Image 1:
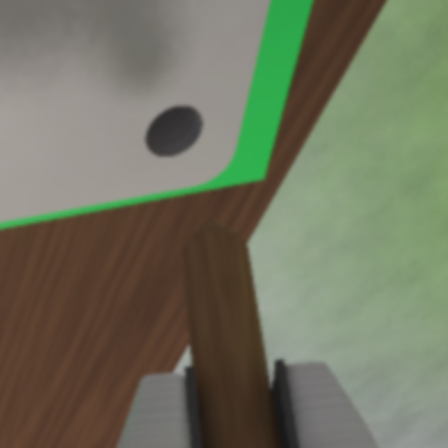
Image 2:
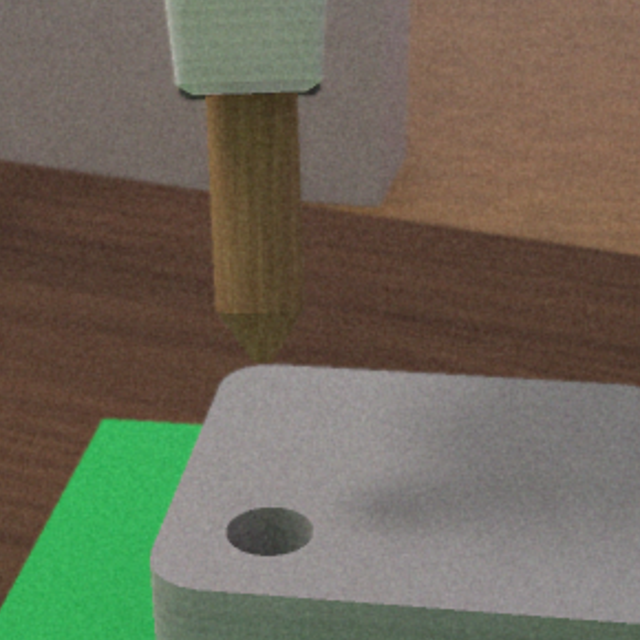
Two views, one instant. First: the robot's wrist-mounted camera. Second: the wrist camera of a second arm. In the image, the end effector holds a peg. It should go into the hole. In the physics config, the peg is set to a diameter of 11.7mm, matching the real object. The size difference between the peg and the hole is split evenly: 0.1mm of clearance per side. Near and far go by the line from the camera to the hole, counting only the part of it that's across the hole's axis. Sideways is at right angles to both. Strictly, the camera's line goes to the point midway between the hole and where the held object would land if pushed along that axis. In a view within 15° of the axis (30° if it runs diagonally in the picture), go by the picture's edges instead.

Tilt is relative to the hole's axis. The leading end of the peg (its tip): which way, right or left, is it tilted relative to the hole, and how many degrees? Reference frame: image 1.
Right, 18°

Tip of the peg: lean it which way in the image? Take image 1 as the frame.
Left

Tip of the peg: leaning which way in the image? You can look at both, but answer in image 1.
Right

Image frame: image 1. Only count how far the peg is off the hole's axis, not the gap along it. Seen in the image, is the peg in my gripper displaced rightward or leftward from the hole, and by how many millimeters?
Leftward, 3.4 mm

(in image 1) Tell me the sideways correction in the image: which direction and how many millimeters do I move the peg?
Right, 3.4 mm
